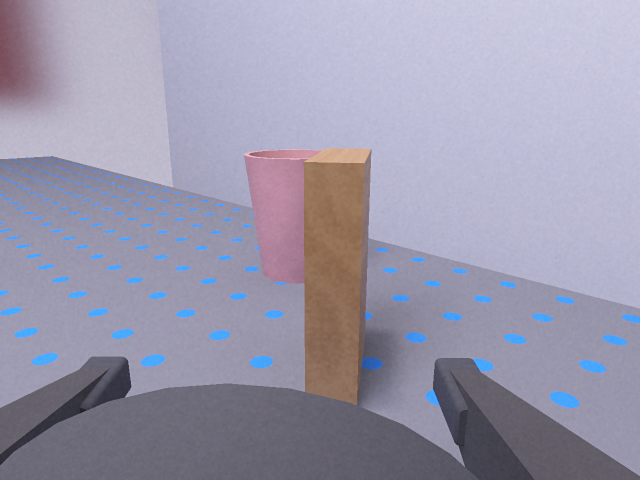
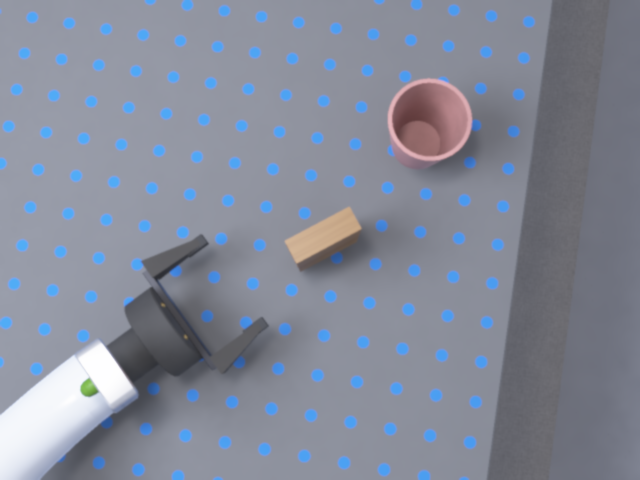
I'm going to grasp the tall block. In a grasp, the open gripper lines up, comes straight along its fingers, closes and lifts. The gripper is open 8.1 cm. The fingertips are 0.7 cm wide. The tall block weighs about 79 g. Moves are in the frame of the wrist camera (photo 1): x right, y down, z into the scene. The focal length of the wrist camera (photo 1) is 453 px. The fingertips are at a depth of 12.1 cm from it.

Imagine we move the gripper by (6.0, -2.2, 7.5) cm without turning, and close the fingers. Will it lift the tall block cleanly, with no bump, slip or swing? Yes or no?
No

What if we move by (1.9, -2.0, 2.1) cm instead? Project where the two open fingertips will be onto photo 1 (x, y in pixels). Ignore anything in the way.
(220, 289) and (478, 290)

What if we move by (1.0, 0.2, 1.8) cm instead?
(186, 362) and (450, 363)

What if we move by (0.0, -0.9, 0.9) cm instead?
(144, 331) and (425, 332)

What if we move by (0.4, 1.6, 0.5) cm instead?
(150, 424) and (441, 425)

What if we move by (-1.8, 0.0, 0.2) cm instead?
(67, 371) and (365, 372)

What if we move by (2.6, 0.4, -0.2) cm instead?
(228, 391) and (535, 392)

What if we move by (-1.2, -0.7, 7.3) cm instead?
(174, 306) and (363, 307)
